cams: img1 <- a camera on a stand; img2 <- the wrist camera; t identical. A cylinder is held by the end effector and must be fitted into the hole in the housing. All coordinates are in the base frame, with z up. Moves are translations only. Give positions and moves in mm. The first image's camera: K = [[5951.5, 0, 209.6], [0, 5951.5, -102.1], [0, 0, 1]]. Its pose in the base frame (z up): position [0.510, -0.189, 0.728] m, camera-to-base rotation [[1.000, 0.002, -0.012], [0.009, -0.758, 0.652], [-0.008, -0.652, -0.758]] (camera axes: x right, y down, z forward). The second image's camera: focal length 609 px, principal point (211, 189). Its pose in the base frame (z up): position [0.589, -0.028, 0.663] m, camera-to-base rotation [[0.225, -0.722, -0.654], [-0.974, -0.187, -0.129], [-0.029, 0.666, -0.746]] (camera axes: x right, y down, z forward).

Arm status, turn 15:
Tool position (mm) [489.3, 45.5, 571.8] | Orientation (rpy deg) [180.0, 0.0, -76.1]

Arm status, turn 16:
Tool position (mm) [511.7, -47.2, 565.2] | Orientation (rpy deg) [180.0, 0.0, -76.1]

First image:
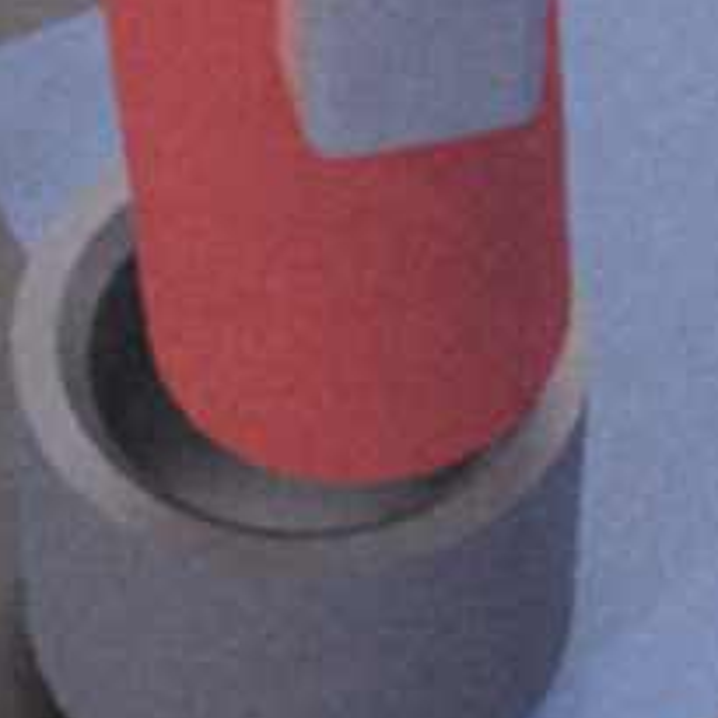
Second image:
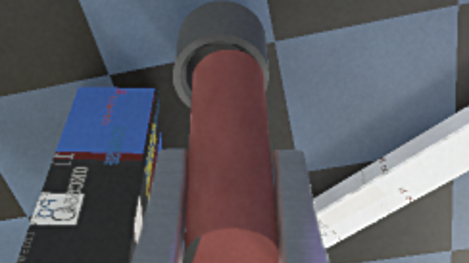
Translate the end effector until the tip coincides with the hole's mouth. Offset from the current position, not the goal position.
[-2.3, 1.4, -4.0]
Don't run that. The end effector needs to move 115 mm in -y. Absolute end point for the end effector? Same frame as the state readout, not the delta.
[511.7, -162.2, 565.2]
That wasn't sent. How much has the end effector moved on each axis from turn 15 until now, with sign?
[22.4, -92.7, -6.6]
